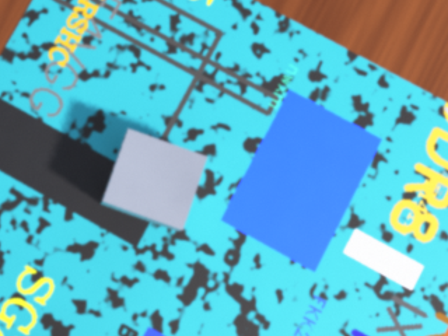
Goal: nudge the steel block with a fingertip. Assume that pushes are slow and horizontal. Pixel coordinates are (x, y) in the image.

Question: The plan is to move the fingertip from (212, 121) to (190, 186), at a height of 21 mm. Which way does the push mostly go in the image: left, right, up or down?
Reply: down

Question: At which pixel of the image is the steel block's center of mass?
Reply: (152, 181)

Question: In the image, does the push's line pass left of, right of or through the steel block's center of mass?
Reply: Right of it

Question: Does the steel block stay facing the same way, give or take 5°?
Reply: No.
